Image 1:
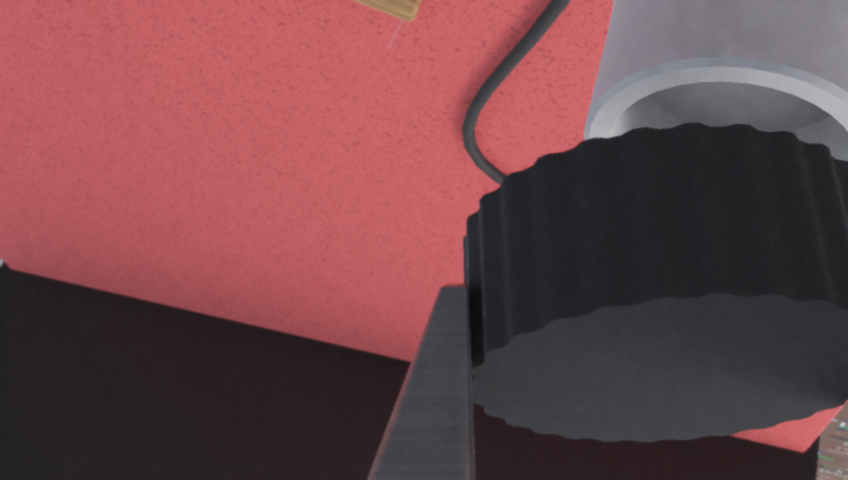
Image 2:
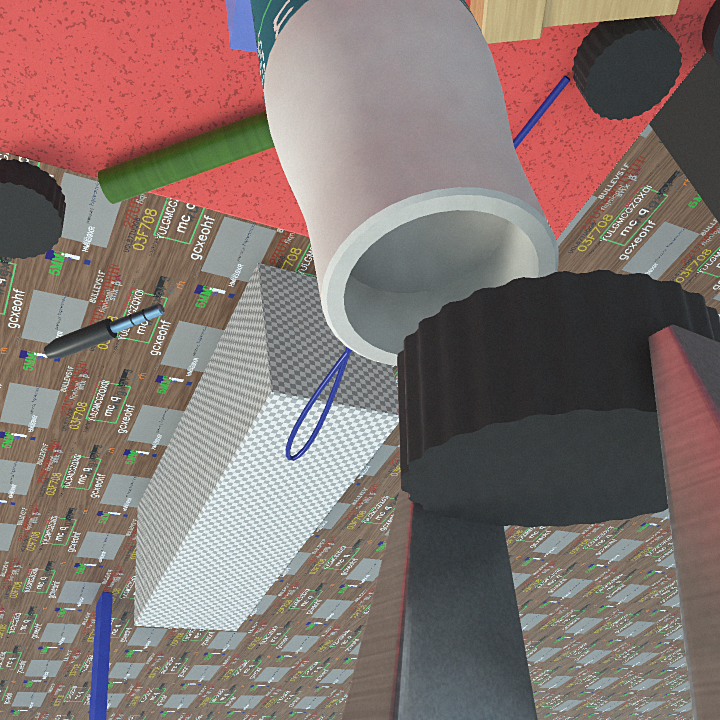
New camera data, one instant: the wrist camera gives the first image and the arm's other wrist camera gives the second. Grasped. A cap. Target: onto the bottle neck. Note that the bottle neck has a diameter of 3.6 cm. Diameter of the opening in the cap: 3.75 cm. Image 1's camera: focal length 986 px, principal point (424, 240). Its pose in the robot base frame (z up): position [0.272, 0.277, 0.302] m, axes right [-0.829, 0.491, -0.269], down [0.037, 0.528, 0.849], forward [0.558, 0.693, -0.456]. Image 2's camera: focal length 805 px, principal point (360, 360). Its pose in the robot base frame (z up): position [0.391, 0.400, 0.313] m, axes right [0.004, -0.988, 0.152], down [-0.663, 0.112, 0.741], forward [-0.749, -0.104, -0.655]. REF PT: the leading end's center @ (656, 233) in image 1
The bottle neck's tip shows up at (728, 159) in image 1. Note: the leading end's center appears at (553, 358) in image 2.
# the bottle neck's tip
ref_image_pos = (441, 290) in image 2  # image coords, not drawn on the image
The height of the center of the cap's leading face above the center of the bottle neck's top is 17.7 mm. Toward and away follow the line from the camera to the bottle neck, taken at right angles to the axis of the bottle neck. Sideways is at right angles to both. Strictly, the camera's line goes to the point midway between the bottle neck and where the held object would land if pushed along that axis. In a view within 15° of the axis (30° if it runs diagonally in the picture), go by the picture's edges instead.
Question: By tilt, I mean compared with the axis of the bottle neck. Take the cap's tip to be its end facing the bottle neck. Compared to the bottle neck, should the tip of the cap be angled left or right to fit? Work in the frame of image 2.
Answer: Left.
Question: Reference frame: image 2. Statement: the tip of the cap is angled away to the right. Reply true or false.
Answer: true
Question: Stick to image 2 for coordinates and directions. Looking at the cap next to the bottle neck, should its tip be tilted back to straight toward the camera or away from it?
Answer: Its tip should be tilted back away from the camera.
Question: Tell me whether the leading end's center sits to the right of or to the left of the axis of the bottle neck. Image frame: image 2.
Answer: right
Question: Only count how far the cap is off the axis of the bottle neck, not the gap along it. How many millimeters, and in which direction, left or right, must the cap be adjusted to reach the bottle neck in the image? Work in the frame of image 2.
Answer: 11.3 mm, left
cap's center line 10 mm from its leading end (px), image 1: (668, 318)
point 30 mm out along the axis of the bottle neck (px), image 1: (693, 383)
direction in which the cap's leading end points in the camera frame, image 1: [0.00, -0.88, 0.47]
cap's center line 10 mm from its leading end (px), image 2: (562, 427)
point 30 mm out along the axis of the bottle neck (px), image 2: (494, 455)
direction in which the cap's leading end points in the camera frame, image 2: [0.00, -0.88, 0.47]
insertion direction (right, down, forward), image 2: [-0.15, -0.74, 0.65]
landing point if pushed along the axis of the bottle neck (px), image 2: (516, 270)
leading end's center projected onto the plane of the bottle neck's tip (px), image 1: (681, 105)
